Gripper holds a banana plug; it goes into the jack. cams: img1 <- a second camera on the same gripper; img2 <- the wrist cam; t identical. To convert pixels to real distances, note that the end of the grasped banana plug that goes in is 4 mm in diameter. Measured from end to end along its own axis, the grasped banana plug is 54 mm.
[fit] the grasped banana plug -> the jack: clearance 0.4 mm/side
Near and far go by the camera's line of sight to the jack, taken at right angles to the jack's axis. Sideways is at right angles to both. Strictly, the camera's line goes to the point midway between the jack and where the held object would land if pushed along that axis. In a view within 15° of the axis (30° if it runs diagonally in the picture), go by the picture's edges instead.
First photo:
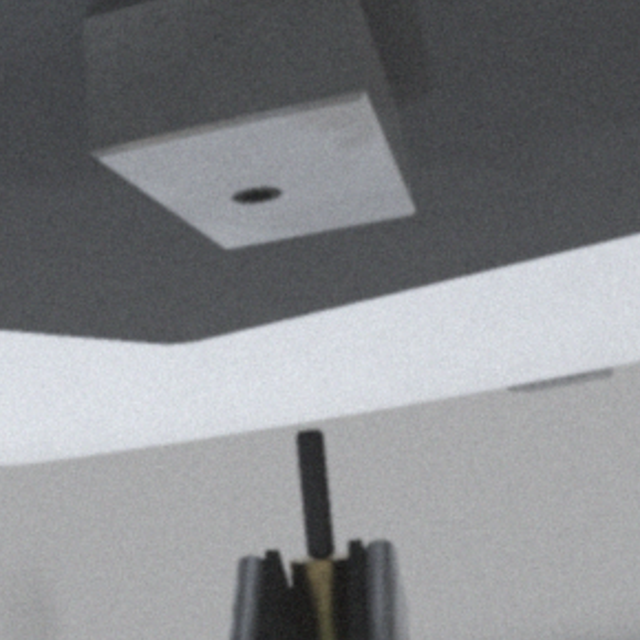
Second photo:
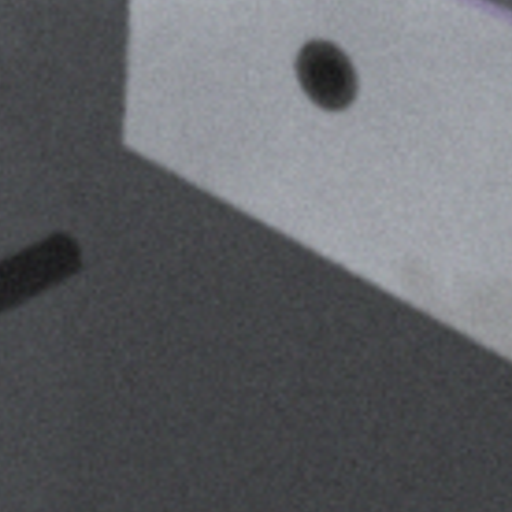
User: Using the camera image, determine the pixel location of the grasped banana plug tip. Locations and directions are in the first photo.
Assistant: [309, 429]
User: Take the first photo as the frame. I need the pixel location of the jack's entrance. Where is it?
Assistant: [256, 195]
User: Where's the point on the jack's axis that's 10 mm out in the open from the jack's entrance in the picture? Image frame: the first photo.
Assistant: [264, 260]
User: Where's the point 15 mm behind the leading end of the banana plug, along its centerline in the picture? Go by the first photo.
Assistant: [319, 536]
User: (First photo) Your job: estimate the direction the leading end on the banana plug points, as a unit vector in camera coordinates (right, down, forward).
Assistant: [-0.10, -0.98, 0.18]
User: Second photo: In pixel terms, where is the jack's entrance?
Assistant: [326, 75]
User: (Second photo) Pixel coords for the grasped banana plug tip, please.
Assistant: [71, 250]
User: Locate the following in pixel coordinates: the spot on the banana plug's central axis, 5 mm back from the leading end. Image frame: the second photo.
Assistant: [27, 273]
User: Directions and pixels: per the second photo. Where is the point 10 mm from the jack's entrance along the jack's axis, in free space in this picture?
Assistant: [262, 111]
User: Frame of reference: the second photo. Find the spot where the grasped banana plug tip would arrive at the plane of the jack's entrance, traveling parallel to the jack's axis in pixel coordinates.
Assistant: [323, 104]
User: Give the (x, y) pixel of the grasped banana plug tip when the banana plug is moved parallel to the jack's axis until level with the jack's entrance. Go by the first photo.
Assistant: [277, 191]
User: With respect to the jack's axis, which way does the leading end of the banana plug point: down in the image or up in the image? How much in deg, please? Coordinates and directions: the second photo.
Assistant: 2° down
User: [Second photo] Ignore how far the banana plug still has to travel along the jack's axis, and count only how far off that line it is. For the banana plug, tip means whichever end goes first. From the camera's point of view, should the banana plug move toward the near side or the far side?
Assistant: Toward the near side.
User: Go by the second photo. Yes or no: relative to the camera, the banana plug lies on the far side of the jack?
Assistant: Yes
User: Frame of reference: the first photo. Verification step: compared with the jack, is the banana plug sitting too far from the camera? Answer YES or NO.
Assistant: NO
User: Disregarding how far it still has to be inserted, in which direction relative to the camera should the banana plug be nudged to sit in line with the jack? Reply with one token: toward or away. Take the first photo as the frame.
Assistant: away
